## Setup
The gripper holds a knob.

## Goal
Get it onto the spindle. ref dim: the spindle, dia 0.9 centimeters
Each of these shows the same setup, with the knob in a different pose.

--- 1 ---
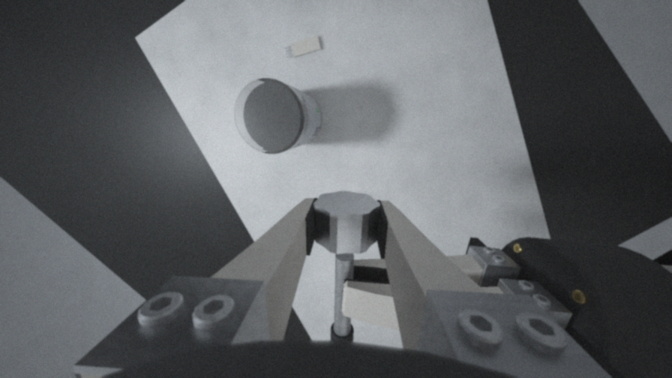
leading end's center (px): (345, 237)
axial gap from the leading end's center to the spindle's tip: 9.8 mm

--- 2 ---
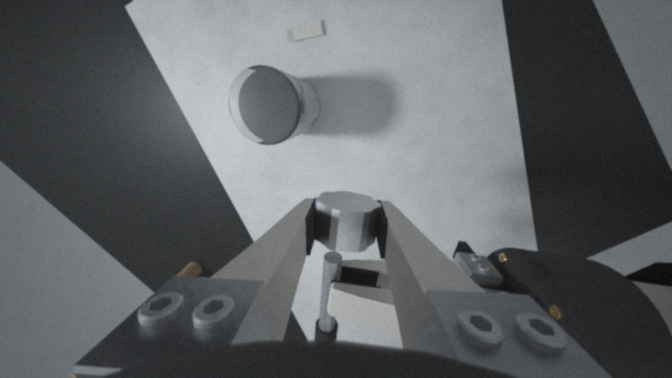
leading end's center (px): (343, 236)
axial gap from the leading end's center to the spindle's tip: 12.0 mm

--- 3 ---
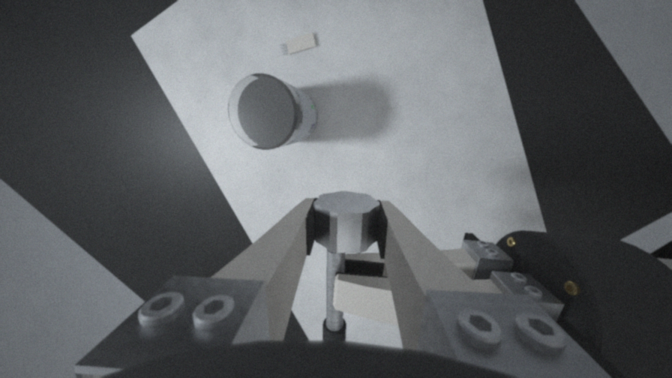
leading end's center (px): (345, 237)
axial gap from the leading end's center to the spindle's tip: 6.4 mm

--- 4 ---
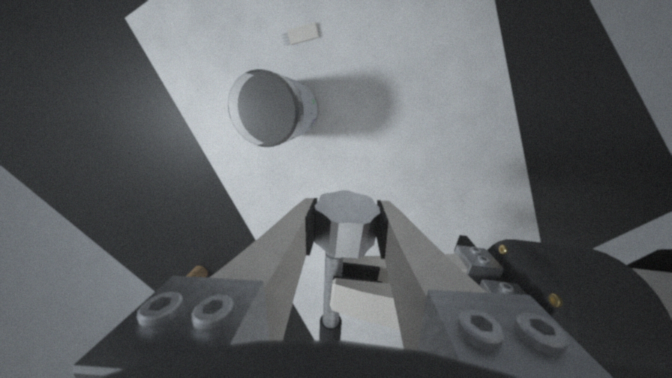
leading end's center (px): (343, 237)
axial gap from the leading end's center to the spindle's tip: 10.0 mm

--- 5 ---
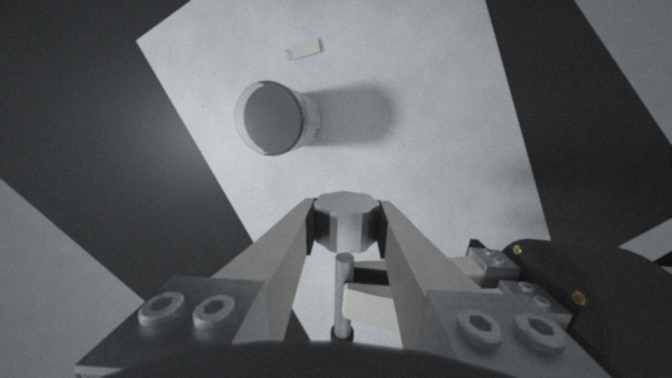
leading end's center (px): (345, 237)
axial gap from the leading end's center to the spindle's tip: 10.8 mm

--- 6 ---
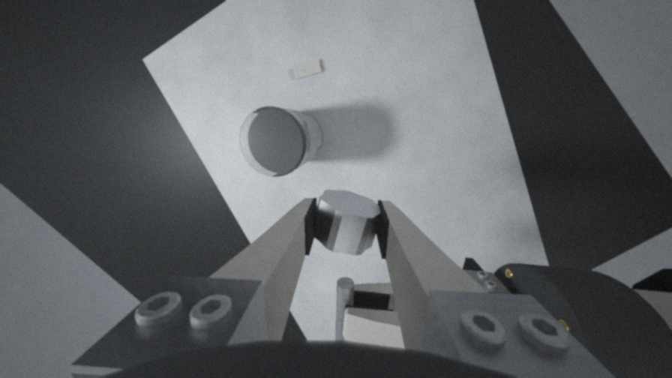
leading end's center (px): (341, 236)
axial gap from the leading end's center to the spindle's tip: 27.2 mm

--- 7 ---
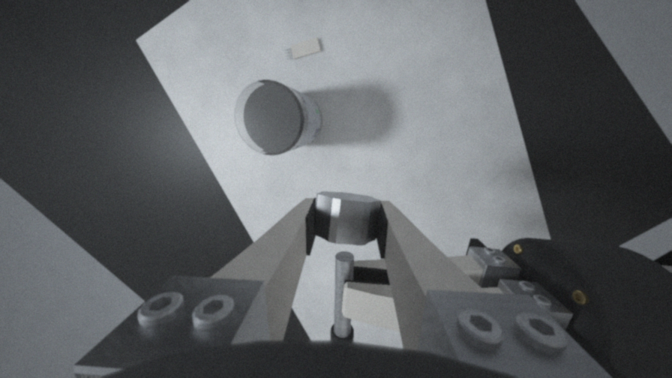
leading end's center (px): (344, 234)
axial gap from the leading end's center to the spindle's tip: 12.2 mm

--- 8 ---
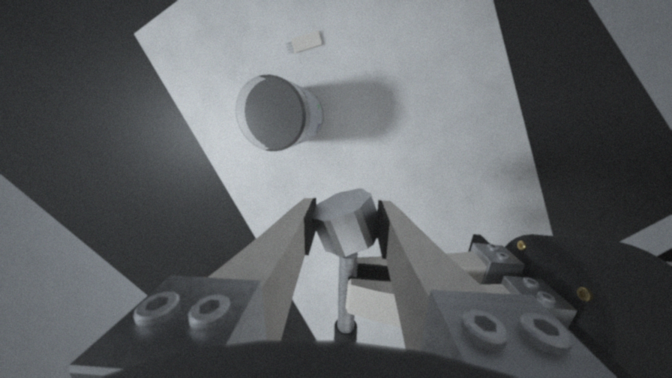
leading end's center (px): (352, 236)
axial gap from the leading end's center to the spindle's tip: 9.1 mm
